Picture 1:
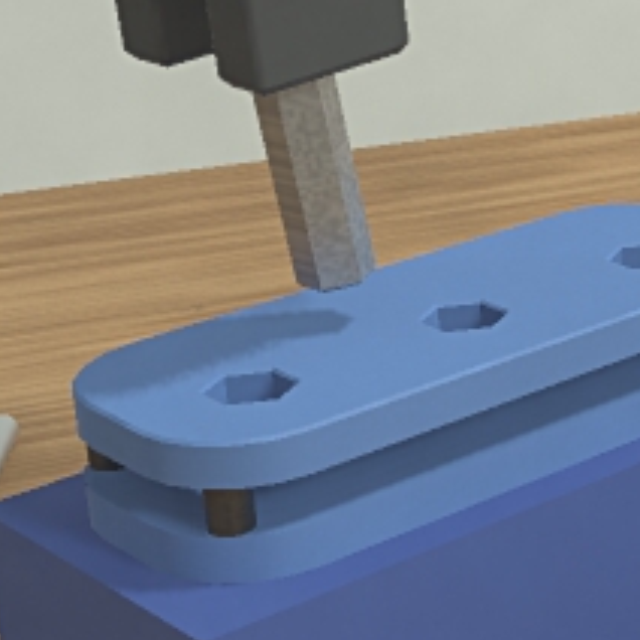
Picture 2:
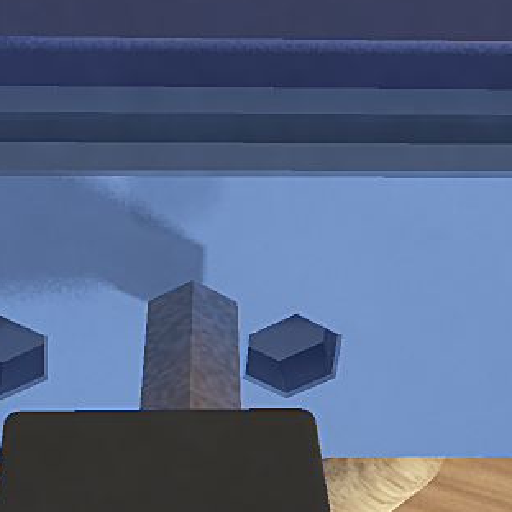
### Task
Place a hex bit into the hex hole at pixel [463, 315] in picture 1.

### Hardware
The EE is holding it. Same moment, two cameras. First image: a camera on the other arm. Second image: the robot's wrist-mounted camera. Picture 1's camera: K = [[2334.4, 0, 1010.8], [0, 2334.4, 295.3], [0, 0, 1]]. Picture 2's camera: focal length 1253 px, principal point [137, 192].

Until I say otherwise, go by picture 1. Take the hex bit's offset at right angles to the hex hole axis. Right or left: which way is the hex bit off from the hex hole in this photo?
It's off to the left.
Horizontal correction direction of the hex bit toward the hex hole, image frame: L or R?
R
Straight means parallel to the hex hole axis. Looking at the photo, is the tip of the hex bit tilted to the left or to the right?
To the right.
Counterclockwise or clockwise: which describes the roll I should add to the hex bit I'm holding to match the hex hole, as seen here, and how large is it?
Clockwise, 3°.
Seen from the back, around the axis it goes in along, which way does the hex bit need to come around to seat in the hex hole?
Clockwise
